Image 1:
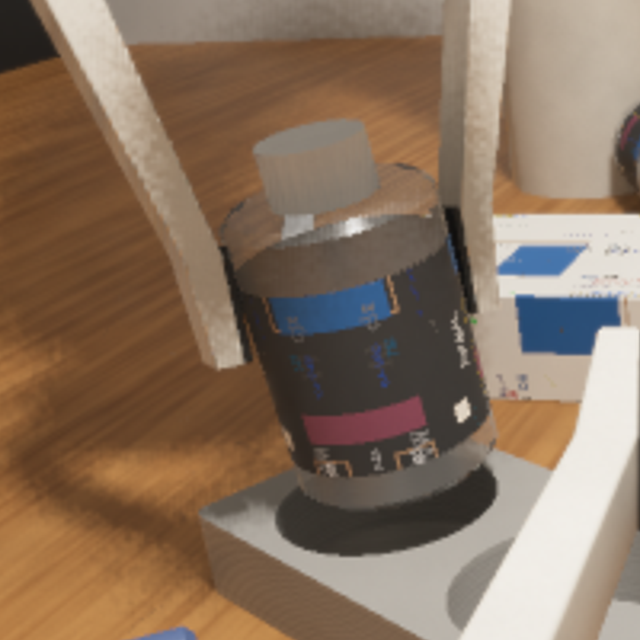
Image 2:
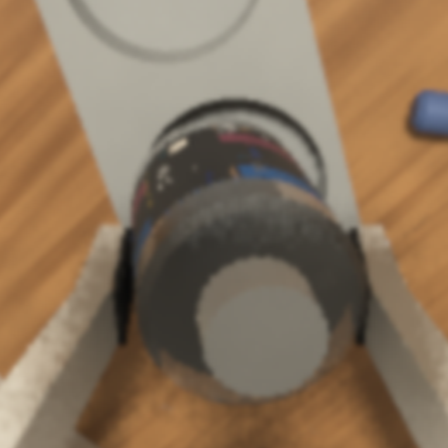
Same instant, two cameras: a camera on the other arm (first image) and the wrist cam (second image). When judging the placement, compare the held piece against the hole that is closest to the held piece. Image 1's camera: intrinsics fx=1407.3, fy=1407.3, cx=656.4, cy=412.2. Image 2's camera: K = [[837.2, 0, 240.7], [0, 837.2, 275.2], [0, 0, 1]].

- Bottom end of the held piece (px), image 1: [400, 461]
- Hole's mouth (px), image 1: [387, 500]
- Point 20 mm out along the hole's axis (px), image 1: [373, 415]
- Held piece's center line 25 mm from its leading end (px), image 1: [371, 356]
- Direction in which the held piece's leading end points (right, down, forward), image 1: [0.16, 0.88, 0.45]
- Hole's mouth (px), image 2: [234, 191]
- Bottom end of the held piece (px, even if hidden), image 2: [217, 202]
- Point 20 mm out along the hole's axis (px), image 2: [236, 218]
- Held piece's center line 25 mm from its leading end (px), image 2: [231, 239]
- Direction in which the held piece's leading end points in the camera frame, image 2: [-0.14, -0.41, 0.90]
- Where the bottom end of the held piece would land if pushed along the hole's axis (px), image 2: [217, 191]
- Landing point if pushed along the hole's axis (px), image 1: [406, 494]
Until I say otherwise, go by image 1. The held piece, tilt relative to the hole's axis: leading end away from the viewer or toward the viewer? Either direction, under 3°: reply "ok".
ok
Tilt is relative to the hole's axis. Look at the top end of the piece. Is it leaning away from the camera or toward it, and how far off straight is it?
Toward the camera, 2 degrees
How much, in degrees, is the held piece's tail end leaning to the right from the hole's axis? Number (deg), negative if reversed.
-6
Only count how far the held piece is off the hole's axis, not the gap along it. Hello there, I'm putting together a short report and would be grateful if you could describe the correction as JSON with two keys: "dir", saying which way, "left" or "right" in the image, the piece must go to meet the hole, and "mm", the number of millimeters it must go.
{"dir": "left", "mm": 4.1}
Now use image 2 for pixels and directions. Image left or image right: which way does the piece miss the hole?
Image left
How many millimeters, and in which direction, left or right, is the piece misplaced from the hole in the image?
4.3 mm, left
